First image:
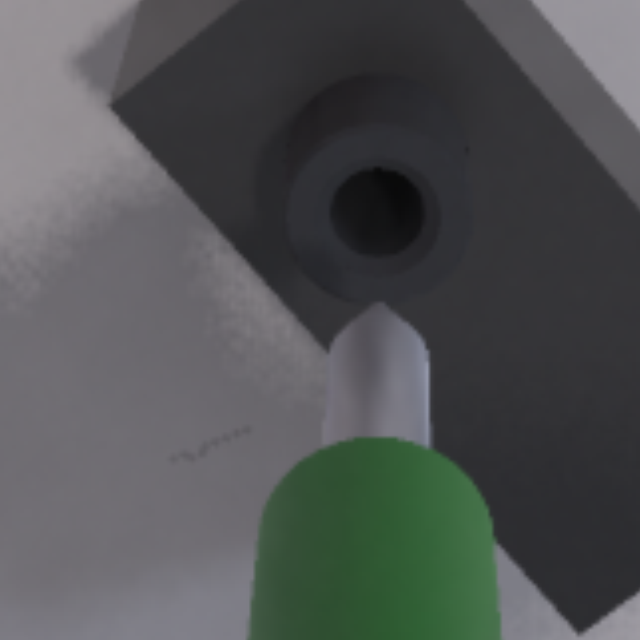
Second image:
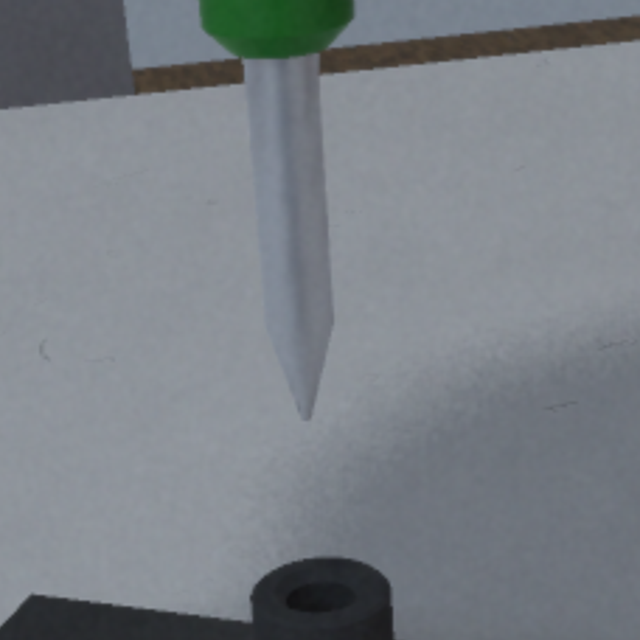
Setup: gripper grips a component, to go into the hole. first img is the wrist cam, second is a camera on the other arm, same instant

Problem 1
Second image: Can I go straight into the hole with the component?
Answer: Yes. It's lined up and straight, so slide it straight in.
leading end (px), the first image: (378, 308)
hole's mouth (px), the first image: (377, 217)
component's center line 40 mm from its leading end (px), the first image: (375, 607)
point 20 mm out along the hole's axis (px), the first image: (378, 326)
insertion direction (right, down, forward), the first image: [0.00, -0.28, 0.96]
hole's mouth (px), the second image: (320, 589)
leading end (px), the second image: (306, 418)
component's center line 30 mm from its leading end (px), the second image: (280, 63)
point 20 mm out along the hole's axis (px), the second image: (304, 385)
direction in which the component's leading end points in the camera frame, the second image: [0.06, 0.86, 0.50]
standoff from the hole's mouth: 16.9 mm
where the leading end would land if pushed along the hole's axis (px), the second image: (319, 589)
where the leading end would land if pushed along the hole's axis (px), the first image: (378, 218)
